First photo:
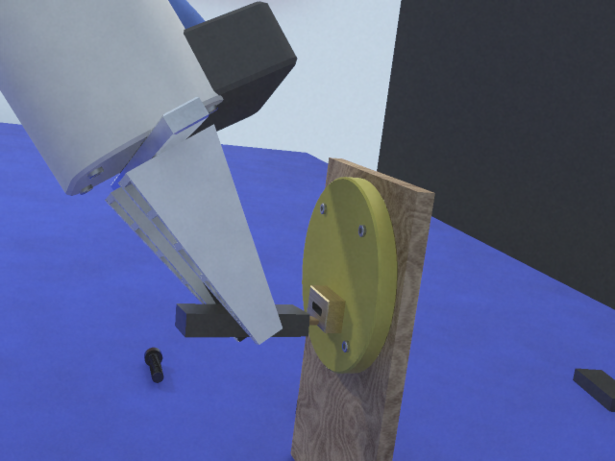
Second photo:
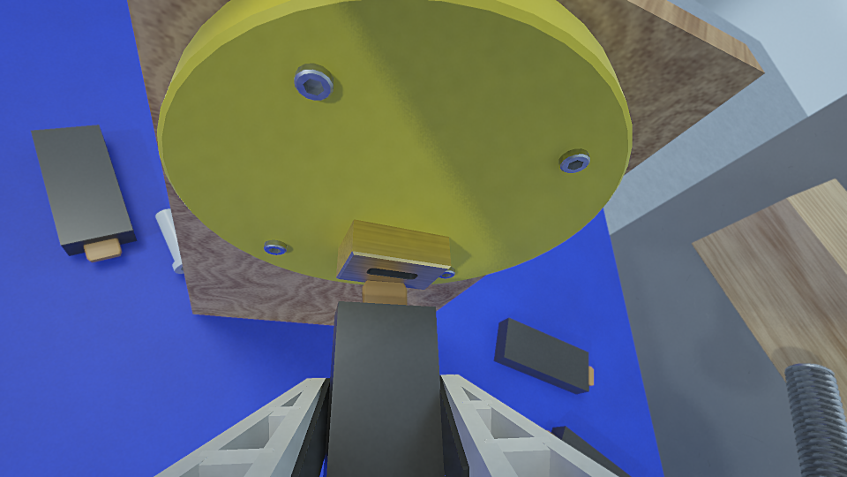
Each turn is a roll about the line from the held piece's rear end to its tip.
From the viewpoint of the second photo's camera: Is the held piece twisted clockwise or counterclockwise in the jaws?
Clockwise
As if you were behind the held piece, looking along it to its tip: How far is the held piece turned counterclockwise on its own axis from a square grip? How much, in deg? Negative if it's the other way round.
-11
